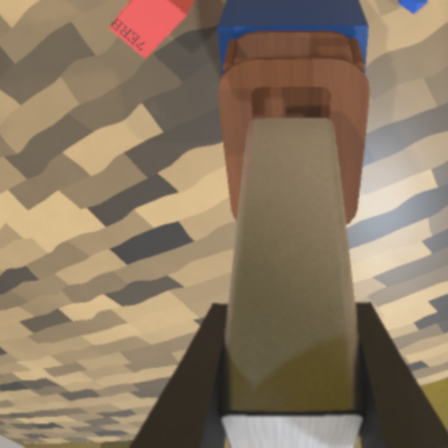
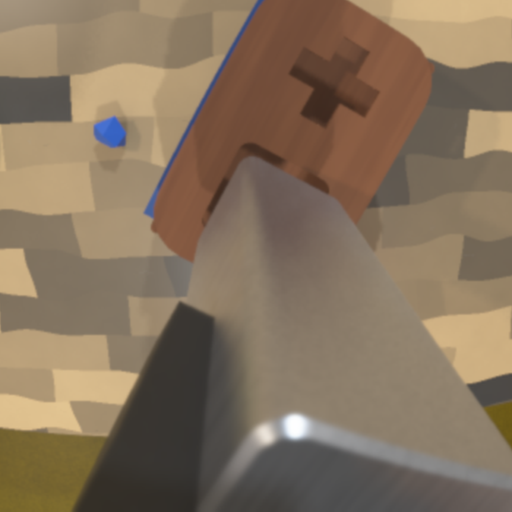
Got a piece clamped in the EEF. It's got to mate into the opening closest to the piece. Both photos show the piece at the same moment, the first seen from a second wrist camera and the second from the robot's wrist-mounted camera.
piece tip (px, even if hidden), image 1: [291, 151]
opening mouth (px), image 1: [291, 120]
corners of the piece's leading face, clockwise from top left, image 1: [250, 119], [331, 118], [328, 179], [254, 180]
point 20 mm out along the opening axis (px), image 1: [291, 144]
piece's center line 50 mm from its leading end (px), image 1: [291, 231]
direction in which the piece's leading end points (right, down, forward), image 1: [0.00, -0.57, 0.82]
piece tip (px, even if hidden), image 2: [269, 226]
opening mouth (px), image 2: [265, 205]
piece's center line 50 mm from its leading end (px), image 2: [281, 288]
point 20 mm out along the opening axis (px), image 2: [268, 221]
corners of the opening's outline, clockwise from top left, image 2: [244, 137], [333, 185], [285, 269], [197, 225]
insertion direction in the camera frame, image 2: [-0.14, -0.19, 0.97]
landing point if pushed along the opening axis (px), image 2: [265, 206]
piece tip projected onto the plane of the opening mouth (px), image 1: [290, 120]

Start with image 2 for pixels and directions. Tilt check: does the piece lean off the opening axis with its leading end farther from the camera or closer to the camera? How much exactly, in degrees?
0°

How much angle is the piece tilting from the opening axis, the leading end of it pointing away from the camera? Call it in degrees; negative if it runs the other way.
0
